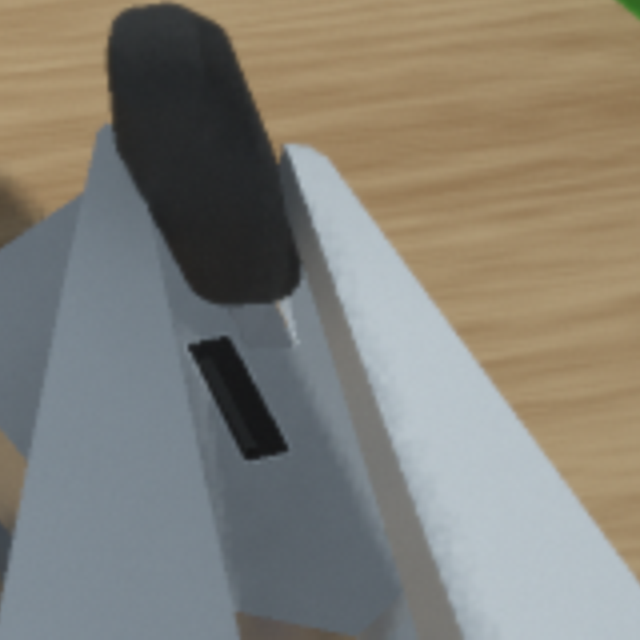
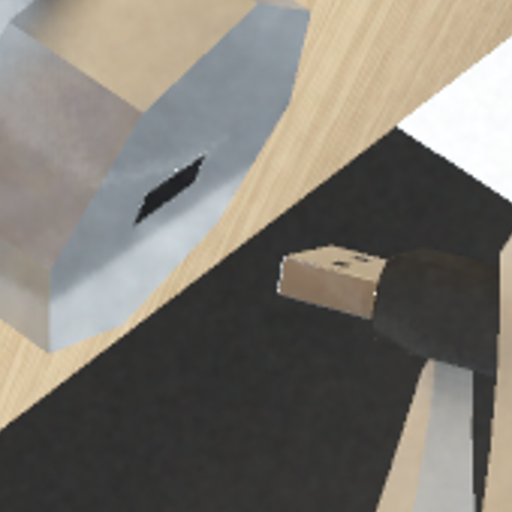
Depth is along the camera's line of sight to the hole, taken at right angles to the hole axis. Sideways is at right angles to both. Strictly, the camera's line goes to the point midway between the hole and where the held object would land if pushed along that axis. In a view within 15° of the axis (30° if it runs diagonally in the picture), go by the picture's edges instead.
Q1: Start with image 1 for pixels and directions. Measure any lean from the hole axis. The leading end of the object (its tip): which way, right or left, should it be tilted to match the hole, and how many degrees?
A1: Left, 16°

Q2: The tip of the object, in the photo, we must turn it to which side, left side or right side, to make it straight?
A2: left

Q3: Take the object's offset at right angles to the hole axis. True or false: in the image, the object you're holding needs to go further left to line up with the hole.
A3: False

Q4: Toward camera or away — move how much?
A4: 1.1 mm toward the camera.

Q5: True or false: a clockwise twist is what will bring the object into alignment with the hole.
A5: False

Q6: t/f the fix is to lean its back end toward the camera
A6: false

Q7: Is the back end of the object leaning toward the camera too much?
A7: Yes

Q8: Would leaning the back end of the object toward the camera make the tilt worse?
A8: Yes
